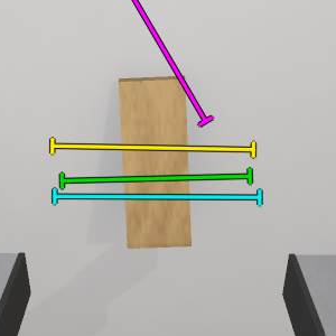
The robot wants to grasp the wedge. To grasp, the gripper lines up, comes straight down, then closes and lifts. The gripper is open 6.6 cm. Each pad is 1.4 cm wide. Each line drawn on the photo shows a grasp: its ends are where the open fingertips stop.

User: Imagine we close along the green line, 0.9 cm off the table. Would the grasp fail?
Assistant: No
